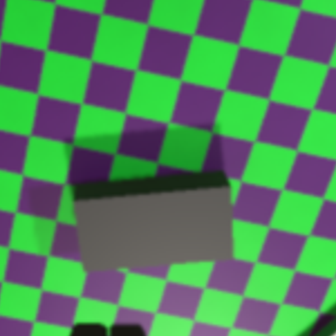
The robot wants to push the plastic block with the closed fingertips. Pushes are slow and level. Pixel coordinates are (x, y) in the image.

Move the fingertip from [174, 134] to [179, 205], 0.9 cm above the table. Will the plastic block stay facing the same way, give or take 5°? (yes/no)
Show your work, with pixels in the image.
In the image, it goes mostly down.
The center of mass is at [153, 221].
The push's line passes right of the center of mass.
Pushing down, right of the center of mass, turns it clockwise.
Answer: no
